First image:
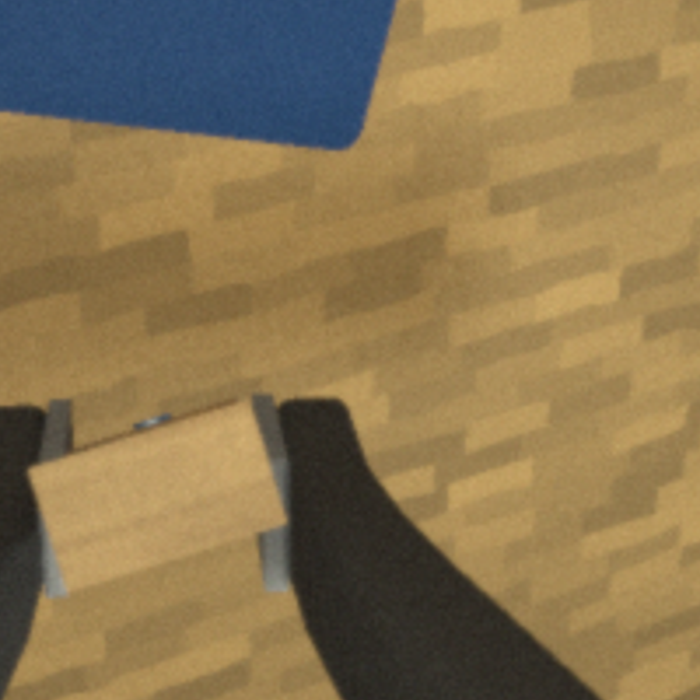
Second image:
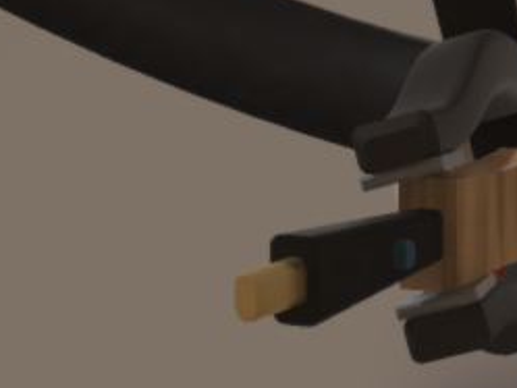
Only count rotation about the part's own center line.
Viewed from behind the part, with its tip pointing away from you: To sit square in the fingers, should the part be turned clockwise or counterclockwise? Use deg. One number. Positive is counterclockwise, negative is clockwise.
-16
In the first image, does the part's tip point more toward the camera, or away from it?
away
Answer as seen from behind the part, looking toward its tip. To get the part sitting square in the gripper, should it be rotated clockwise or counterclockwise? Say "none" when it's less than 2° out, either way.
clockwise
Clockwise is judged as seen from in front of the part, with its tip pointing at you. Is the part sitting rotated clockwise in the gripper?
yes
